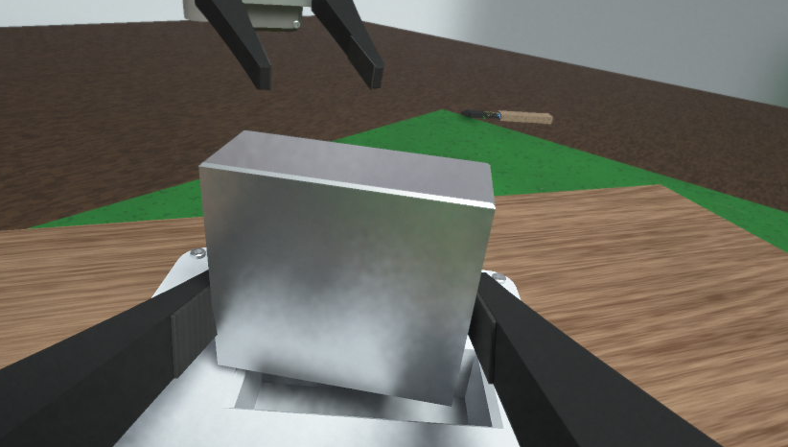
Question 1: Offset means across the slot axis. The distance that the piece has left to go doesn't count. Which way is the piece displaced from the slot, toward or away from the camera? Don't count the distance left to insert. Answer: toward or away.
away
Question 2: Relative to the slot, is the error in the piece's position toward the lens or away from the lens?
Away from the lens
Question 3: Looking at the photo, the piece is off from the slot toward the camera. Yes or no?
No
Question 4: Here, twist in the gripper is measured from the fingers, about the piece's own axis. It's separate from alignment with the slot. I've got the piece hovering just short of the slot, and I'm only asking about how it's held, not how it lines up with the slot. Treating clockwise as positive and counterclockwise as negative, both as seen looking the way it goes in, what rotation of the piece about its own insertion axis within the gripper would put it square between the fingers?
-7°
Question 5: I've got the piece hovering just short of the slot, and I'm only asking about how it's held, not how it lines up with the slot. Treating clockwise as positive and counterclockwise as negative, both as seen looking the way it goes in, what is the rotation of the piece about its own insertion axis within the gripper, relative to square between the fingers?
7°
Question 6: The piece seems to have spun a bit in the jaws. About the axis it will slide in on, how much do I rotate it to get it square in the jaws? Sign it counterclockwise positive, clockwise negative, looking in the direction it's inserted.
7°
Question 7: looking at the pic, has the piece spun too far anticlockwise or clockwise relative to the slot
clockwise
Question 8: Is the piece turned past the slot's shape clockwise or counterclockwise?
clockwise
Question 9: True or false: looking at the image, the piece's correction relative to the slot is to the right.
True
